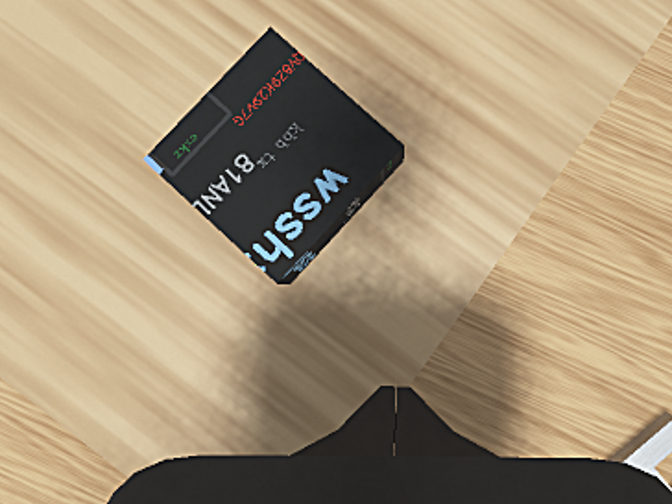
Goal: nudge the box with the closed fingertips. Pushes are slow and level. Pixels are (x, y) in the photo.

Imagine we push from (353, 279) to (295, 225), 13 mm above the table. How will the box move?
It slides, and turns clockwise by about 10° (seen from above).
